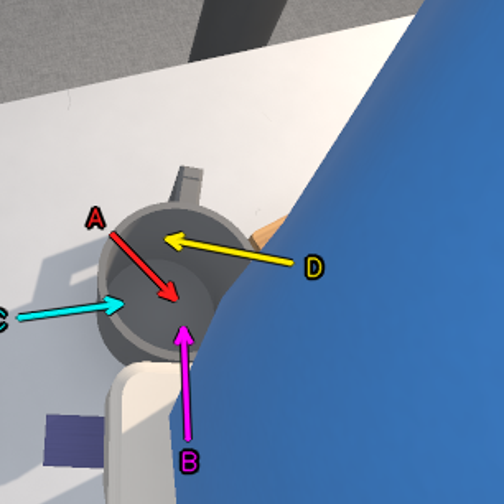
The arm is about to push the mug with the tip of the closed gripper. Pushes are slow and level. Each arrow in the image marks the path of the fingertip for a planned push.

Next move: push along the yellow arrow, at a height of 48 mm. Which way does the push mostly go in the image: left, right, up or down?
left

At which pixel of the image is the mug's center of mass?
[167, 288]

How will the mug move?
It slides, and turns counterclockwise by about 35° (seen from above).
